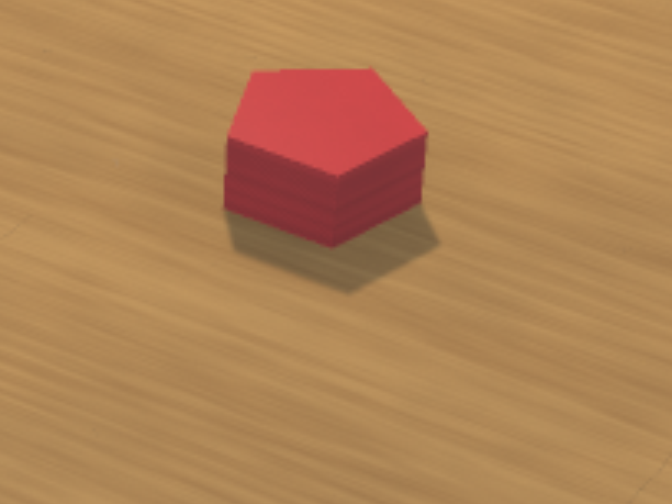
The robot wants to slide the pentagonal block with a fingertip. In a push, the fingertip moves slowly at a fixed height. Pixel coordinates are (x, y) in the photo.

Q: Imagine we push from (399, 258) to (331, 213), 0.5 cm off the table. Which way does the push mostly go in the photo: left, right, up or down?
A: left

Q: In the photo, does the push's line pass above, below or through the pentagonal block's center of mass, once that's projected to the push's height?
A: Below it

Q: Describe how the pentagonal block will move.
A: It slides, and turns clockwise by about 10° (seen from above).
